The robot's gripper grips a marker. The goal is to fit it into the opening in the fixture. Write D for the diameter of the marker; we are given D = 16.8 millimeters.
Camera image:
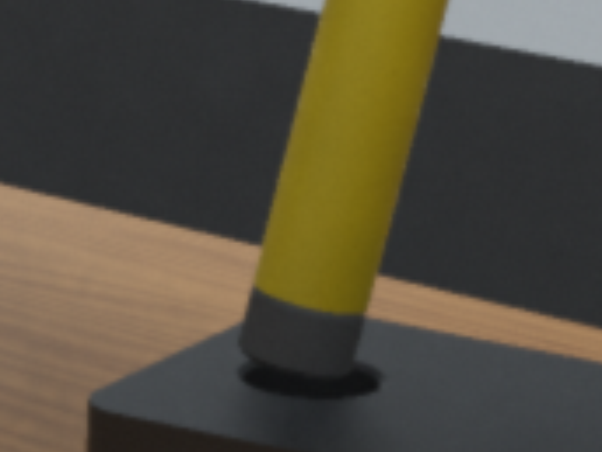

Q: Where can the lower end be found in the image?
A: [293, 362]
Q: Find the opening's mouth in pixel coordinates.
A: [312, 375]
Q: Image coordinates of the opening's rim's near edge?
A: [310, 396]
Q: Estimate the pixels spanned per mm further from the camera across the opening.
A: 2.1
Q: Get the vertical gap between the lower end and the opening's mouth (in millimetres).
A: 2.7
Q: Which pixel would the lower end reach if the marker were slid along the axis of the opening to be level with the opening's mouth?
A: [292, 379]
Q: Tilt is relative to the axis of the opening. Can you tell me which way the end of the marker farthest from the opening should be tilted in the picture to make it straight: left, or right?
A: Left
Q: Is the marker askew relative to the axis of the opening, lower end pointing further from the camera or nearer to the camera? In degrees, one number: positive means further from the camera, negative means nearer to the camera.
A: -3
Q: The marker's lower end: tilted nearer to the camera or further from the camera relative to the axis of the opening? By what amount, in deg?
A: 3° nearer
